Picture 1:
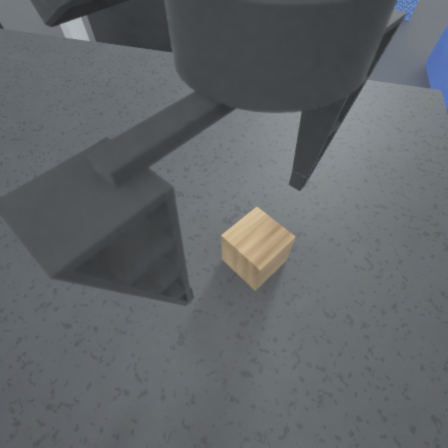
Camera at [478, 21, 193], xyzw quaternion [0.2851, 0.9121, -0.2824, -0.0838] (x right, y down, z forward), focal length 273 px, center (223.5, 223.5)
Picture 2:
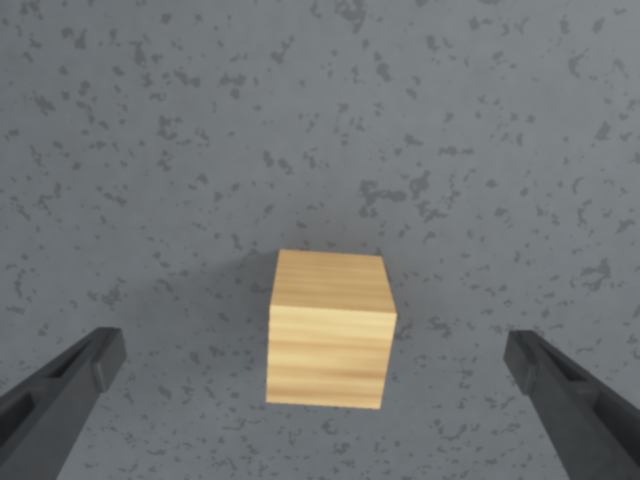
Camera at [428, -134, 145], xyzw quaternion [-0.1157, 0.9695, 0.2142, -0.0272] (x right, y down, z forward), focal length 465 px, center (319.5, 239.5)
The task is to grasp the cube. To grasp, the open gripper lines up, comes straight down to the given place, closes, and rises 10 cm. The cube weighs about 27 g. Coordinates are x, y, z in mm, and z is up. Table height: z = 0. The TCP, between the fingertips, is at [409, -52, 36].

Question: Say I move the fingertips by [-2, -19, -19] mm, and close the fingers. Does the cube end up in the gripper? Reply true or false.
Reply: false
